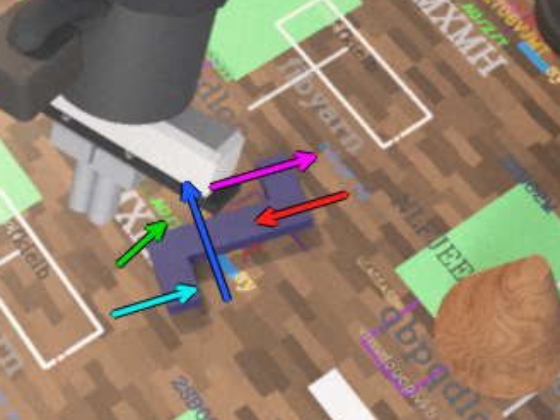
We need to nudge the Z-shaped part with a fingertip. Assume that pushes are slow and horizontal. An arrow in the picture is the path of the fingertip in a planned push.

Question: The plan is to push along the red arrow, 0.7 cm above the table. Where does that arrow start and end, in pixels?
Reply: From (345, 194) to (259, 220)

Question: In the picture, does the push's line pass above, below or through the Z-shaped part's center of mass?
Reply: Through it

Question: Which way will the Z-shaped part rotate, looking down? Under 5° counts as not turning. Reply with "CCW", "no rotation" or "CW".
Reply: no rotation
